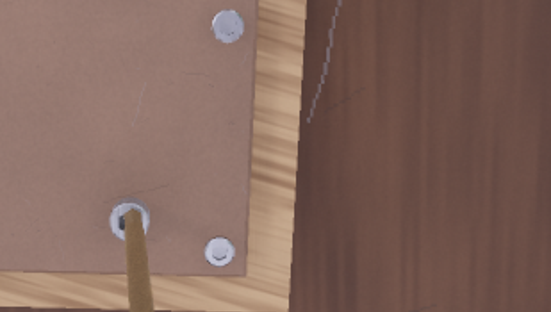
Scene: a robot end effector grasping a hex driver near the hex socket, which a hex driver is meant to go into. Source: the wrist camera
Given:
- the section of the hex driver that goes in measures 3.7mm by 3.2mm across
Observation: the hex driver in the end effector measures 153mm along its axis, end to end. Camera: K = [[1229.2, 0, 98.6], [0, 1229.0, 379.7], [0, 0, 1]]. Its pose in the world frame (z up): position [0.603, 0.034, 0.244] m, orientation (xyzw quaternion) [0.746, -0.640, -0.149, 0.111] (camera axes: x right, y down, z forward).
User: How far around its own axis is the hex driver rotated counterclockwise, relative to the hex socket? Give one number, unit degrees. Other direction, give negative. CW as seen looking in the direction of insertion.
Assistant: 4.0
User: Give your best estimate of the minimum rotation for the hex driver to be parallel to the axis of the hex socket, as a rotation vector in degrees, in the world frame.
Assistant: [-5, 1, 0]
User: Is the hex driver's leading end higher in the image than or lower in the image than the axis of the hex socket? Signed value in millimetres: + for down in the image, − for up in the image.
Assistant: -1.6
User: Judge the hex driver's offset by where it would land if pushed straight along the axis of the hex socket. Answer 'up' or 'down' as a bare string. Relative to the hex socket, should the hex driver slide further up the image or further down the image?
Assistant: down
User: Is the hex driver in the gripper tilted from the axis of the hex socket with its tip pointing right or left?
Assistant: left
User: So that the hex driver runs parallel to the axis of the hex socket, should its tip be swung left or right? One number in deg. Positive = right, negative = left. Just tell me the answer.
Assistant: 4.6
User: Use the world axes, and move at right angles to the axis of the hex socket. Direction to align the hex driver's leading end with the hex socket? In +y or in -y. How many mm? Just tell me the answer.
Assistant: +y, 0.6 mm
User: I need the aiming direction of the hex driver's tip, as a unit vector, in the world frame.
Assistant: [0.01, 0.08, -1.00]
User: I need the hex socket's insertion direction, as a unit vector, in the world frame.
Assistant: [0.00, 0.00, -1.00]
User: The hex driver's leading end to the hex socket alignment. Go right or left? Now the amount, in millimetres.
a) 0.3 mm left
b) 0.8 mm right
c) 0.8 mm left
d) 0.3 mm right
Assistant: c
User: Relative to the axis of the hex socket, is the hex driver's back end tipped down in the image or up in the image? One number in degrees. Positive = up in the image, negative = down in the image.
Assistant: -1.3
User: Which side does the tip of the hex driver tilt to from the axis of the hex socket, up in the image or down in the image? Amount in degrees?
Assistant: up, 1.3°
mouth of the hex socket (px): [129, 222]
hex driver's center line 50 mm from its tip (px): [141, 302]
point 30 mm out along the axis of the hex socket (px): [118, 265]
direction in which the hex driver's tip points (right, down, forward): [0.00, -0.38, 0.93]
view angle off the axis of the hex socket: 14.0°
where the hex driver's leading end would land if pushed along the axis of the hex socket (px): [133, 214]
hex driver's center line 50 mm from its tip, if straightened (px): [114, 295]
